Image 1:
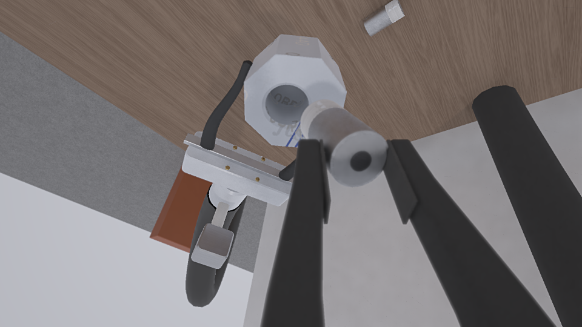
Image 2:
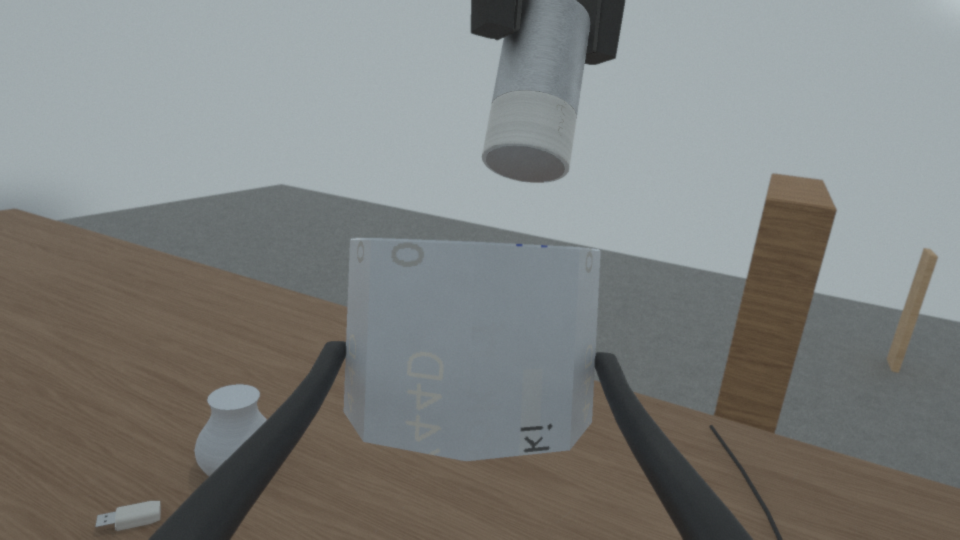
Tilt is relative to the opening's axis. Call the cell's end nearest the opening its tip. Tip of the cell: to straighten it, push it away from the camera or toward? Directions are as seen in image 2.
Away

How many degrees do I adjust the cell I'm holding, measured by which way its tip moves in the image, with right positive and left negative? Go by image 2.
7°

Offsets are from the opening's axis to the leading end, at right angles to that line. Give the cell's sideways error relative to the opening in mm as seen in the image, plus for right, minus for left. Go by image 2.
+17.0 mm

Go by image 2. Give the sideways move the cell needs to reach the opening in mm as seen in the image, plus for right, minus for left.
-17.0 mm

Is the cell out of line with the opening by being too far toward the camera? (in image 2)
No

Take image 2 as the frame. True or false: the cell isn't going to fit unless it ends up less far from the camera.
True
